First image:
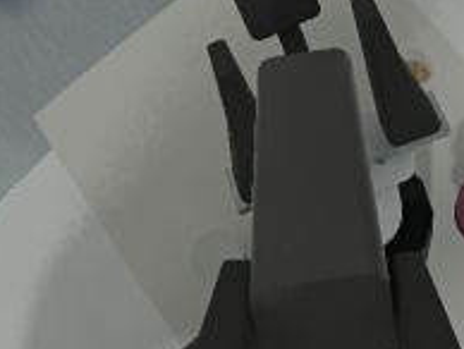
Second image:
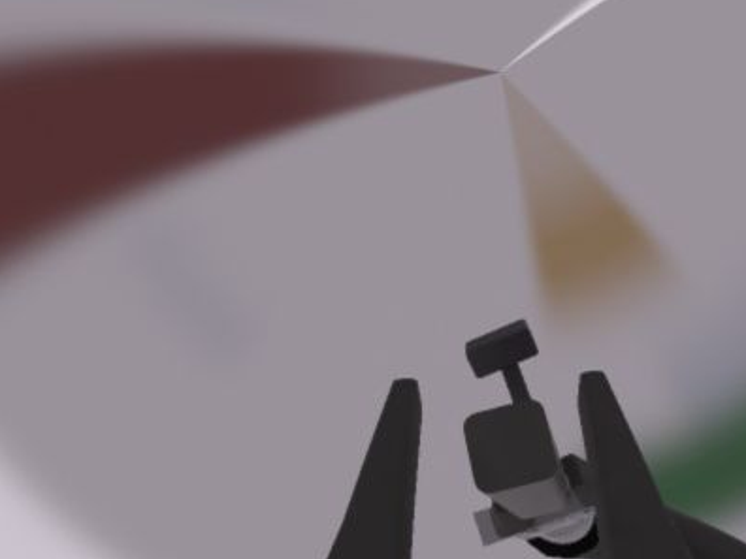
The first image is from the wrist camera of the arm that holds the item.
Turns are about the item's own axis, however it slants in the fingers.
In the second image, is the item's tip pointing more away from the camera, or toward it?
toward

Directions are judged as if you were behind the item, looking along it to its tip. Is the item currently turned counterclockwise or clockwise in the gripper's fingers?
counterclockwise
